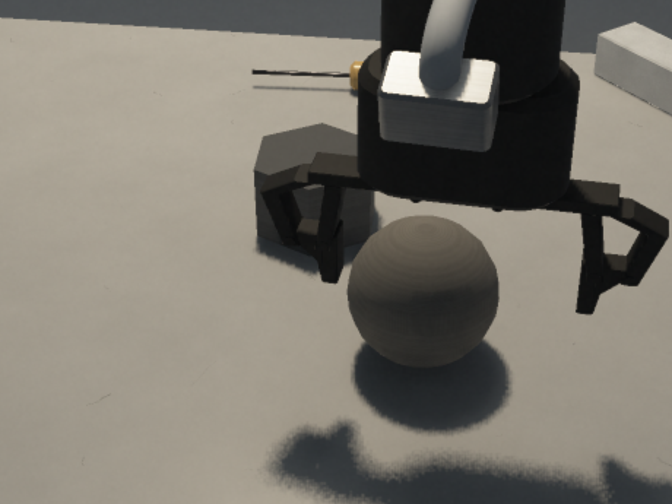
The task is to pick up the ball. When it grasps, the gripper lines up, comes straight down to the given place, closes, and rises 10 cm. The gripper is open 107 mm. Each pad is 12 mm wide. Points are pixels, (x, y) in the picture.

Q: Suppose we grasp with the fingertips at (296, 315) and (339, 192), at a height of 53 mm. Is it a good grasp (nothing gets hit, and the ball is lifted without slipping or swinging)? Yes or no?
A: No
